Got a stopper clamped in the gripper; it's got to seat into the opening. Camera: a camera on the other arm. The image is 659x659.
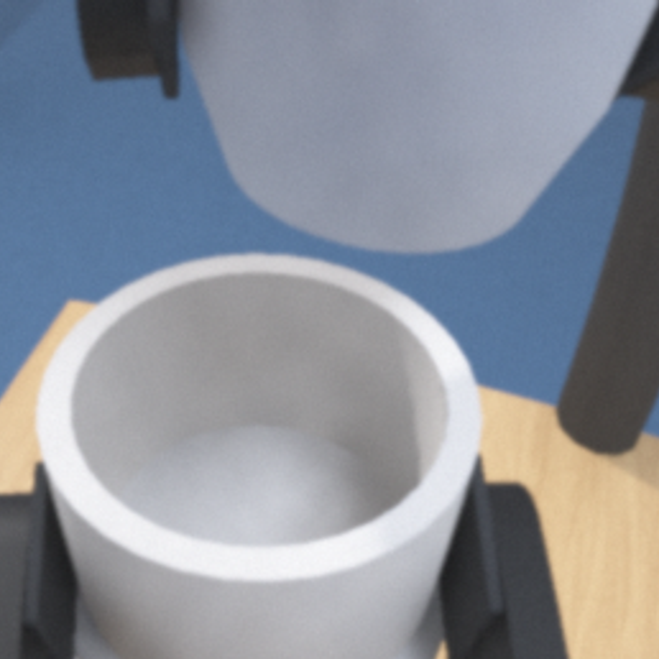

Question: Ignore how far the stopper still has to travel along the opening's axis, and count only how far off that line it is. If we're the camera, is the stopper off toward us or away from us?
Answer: away from us
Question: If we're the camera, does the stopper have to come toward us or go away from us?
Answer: toward us
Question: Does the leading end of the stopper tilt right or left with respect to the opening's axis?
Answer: Left
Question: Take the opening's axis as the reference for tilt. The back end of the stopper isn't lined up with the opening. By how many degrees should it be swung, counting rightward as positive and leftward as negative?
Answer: -1.8°
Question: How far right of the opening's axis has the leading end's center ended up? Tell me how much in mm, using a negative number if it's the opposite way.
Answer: 8.4
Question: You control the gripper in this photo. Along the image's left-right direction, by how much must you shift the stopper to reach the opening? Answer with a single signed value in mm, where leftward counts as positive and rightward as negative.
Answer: +8.4 mm
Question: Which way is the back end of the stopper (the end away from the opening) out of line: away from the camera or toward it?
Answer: Toward it
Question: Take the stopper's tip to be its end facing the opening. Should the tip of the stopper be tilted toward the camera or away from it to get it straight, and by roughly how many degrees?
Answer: Toward the camera, 2.6°
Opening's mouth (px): (259, 390)
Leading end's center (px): (380, 156)
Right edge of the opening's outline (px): (448, 407)
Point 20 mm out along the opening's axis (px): (262, 195)
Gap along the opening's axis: 17.1 mm
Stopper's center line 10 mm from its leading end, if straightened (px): (393, 47)
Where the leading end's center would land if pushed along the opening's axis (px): (361, 311)
